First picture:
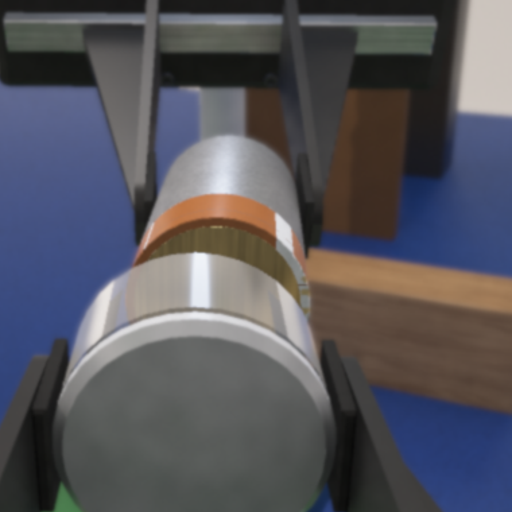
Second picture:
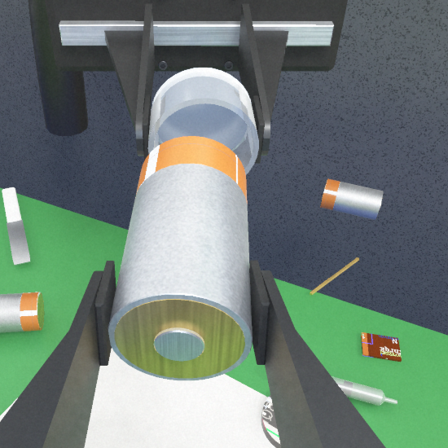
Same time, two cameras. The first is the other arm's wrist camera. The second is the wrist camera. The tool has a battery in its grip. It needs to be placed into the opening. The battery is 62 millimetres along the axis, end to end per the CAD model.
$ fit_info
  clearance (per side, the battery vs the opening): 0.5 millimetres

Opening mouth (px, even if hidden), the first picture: x=194, y=365
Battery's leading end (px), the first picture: x=217, y=305
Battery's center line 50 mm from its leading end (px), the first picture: x=227, y=216
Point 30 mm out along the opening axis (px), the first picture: x=195, y=288
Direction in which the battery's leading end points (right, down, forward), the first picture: [-0.06, 0.39, -0.92]
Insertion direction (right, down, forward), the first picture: [0.01, 0.40, -0.92]
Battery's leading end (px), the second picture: x=193, y=180
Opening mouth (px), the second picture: x=203, y=148
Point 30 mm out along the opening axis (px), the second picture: x=206, y=203
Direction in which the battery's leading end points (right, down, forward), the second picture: [0.06, -0.68, 0.73]
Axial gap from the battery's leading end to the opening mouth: 19.9 mm
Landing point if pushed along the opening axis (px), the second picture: x=192, y=146
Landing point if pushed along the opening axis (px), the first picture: x=219, y=359
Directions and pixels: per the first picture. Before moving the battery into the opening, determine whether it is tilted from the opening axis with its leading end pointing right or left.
Left
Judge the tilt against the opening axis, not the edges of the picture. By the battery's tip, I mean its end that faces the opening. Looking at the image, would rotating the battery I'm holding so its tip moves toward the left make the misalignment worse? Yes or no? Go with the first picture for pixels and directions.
Yes
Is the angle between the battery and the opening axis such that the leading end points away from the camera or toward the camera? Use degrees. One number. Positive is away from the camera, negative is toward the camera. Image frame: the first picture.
-1
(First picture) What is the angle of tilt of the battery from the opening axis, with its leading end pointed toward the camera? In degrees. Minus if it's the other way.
+1
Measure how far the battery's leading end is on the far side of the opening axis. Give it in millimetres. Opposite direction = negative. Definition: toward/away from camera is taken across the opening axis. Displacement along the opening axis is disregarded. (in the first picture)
-0.9
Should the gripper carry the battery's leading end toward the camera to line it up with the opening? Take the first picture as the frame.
No
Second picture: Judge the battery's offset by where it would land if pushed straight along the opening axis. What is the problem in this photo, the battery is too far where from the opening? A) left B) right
A
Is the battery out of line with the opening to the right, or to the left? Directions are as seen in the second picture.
left
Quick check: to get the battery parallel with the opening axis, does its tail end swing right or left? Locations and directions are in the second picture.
Right
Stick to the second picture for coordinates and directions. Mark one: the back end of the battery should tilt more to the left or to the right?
right
